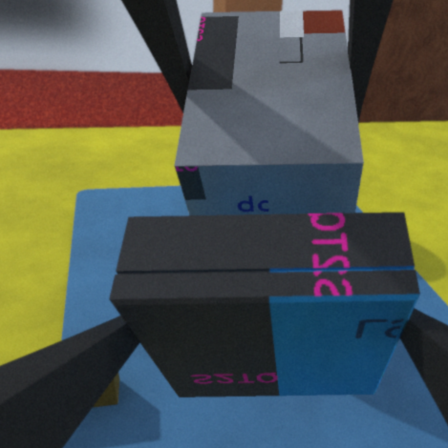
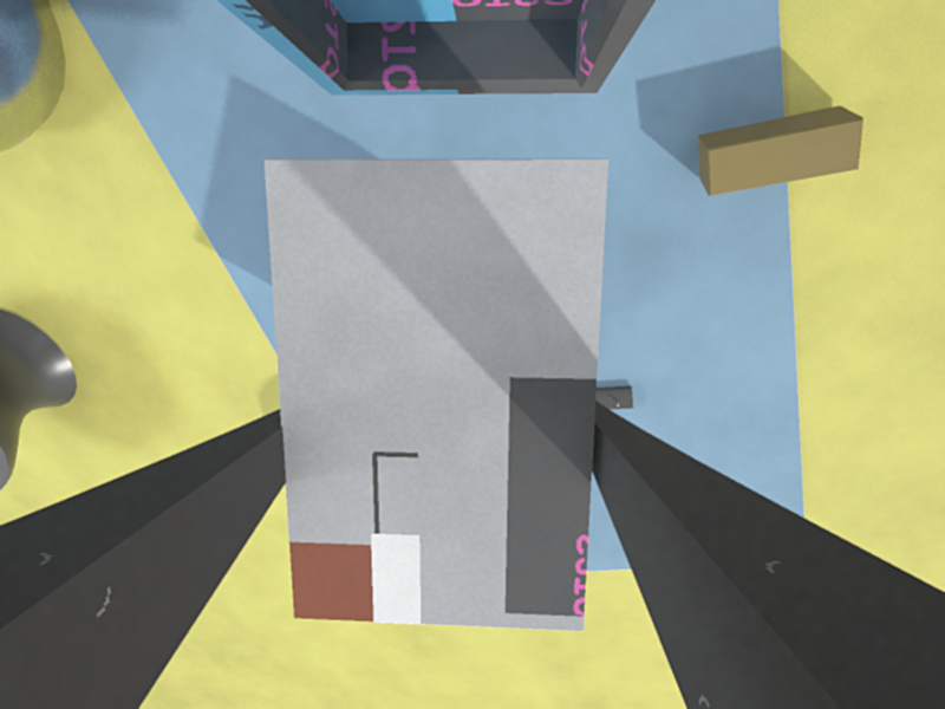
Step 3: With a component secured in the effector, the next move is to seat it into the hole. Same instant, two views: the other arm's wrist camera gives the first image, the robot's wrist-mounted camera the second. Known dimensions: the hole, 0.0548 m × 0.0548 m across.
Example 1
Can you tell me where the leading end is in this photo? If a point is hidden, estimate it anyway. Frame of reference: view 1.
(273, 223)
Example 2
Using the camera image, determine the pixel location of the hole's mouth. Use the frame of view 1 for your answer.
(272, 285)
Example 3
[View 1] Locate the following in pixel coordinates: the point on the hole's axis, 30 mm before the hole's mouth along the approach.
(273, 209)
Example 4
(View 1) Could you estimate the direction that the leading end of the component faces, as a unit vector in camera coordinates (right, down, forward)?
[0.01, 0.84, -0.55]
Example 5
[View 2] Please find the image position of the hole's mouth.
(449, 51)
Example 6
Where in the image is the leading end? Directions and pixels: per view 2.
(449, 177)
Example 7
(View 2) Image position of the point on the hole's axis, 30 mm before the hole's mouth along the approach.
(450, 210)
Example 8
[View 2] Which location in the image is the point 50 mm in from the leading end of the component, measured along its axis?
(450, 414)
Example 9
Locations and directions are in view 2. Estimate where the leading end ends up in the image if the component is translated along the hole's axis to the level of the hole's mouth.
(449, 50)
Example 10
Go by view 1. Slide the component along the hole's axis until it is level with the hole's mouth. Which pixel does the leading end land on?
(272, 284)
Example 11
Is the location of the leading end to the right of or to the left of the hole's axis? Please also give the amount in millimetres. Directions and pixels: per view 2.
0.0 mm
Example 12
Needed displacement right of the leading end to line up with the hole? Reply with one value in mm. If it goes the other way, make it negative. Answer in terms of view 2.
0.0
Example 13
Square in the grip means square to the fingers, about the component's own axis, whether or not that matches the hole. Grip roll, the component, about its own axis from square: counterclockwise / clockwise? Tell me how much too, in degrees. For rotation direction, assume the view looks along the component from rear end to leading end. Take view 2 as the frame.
counterclockwise, 2.7 degrees
